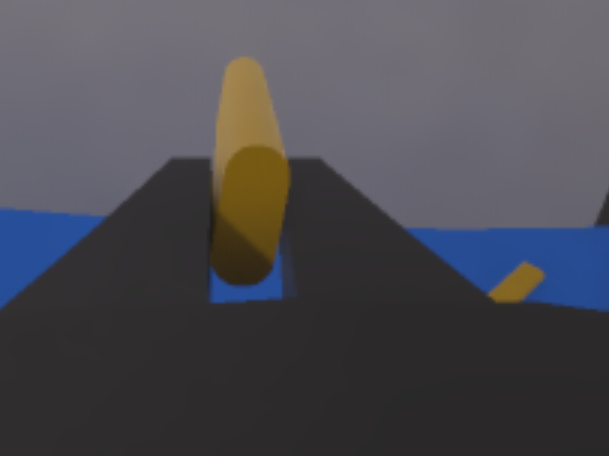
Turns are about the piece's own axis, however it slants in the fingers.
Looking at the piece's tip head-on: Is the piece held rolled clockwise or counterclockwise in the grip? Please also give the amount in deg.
Counterclockwise, 9 degrees
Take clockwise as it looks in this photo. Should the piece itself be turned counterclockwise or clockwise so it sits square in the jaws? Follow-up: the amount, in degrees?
Counterclockwise, 9 degrees
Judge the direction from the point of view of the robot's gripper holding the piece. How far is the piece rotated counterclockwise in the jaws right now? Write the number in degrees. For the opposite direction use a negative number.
-9
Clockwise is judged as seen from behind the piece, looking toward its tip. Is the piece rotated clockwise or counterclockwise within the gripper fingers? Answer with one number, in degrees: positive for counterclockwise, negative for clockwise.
-9
